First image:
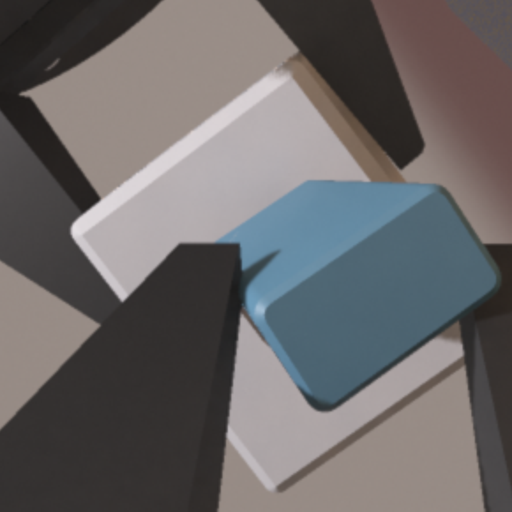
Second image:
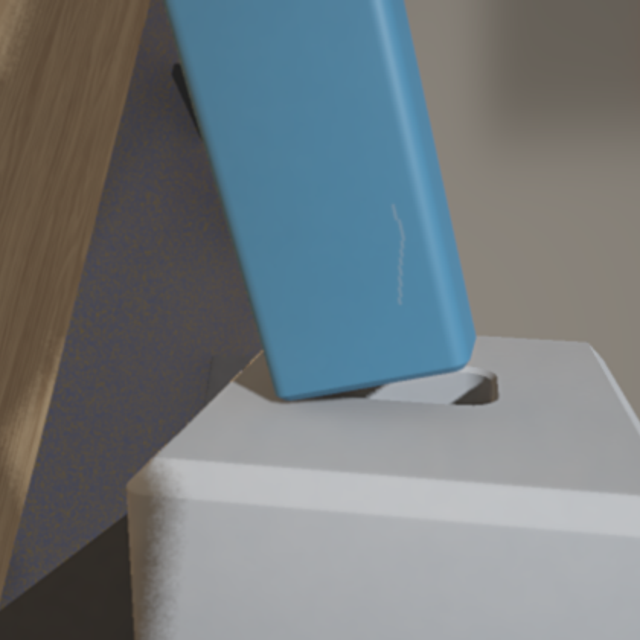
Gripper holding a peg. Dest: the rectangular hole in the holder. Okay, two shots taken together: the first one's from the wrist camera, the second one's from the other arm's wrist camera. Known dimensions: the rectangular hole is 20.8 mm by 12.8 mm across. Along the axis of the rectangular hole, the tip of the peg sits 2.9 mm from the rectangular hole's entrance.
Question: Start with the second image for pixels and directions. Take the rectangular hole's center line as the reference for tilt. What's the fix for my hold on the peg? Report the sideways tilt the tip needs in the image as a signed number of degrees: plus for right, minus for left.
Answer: -15.5°
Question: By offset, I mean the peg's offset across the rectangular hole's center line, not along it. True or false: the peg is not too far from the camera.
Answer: True
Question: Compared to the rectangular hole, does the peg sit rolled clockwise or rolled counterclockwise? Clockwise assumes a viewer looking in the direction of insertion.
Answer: Clockwise
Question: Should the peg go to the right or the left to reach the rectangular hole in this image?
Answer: The right
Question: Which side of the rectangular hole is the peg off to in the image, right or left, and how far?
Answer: Left, 1.2 mm
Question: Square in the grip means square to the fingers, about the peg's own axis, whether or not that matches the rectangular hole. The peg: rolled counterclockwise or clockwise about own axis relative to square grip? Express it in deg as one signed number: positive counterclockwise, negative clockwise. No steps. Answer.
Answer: 33.0
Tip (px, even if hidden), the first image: (279, 241)
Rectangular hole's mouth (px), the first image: (309, 279)
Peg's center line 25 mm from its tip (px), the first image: (308, 257)
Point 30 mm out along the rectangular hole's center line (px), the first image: (298, 357)
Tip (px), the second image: (379, 371)
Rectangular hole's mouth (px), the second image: (391, 379)
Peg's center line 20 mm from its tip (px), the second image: (325, 157)
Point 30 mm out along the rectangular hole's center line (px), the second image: (403, 71)
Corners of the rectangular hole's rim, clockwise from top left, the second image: (304, 357), (491, 369), (494, 405), (278, 390)
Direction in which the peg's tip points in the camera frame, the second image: [0.24, 0.94, 0.25]
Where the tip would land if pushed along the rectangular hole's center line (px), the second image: (378, 400)
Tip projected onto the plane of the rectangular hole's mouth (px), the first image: (280, 236)
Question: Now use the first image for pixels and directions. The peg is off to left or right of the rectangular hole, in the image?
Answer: Left
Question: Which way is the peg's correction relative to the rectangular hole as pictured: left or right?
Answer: Right
